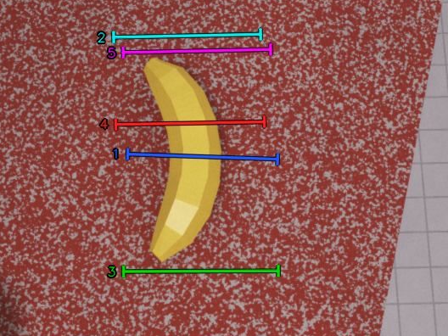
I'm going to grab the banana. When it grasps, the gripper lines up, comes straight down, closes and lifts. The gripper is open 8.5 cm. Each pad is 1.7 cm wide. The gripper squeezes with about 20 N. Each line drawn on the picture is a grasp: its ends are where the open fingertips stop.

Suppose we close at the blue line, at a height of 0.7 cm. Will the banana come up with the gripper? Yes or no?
Yes
